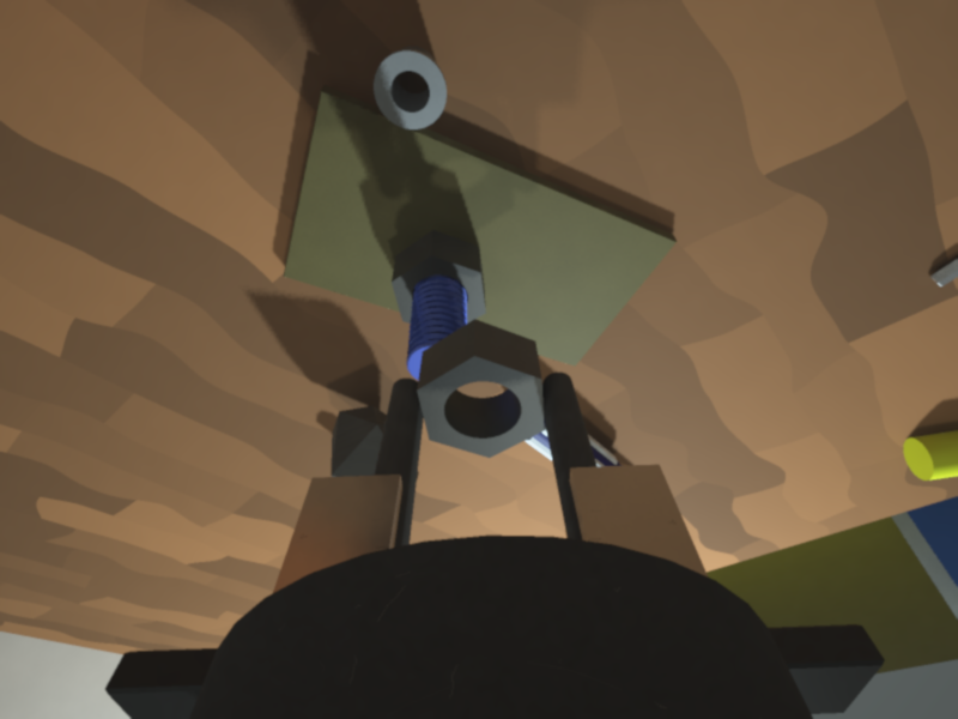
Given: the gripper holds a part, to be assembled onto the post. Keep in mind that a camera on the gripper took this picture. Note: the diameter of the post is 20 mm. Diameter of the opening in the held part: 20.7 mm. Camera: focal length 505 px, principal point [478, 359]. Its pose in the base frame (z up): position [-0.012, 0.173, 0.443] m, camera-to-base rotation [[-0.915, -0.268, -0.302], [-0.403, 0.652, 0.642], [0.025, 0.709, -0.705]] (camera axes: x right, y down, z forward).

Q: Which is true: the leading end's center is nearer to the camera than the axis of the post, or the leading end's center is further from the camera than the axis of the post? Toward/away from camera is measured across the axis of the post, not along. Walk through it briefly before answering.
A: Leading end at [482, 371], post at [436, 366]
Gap along the axis ≈ 10.5 mm
Pushed straight on, it lands at [481, 346]
Its miss has a component of 20.0 px nearer to the camera
Scale that way ≈ 2.27 px/mm
Offset = 20.0 / 2.27 = 8.8 mm
=> Nearer
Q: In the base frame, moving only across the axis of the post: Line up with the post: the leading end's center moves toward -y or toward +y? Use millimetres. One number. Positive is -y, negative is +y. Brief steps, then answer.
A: Move to the right ≈ -13.8 mm, along [-0.93, -0.37, 0.00]
Move further from the camera ≈ 8.8 mm, along [-0.37, 0.93, 0.00]
y: -13.8 × -0.37 + 8.8 × 0.93 = 13.3 mm
=> -13.3
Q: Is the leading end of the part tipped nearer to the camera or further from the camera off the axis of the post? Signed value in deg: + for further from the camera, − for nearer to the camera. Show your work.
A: If it were straight, the part would be seen about 47° from end-on
It's seen about 39° from end-on
Its tail end leans 47 - 39 = 8° nearer to the camera, so its leading end points further from the camera
=> 8
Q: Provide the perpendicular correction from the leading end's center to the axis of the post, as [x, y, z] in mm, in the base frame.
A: [9.5, 13.3, 0.0]
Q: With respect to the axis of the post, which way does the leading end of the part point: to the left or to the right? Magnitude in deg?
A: 1° right
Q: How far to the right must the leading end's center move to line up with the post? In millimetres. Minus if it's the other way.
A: -13.8
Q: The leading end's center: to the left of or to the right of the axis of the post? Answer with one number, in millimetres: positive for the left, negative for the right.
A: -13.8
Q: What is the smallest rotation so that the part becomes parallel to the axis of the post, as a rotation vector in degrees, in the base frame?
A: [-7, -4, 0]
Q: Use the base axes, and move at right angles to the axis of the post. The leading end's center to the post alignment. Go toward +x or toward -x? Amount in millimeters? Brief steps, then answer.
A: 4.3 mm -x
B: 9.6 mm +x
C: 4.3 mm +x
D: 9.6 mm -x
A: Move to the right ≈ -13.8 mm, along [-0.93, -0.37, 0.00]
Move further from the camera ≈ 8.8 mm, along [-0.37, 0.93, 0.00]
x: -13.8 × -0.93 + 8.8 × -0.37 = 9.6 mm
=> B
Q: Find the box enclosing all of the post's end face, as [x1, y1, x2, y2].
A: [408, 345, 465, 385]
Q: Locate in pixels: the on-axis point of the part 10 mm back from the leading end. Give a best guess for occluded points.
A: [482, 393]
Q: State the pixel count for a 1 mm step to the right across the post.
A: 3.1
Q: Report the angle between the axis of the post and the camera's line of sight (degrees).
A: 46
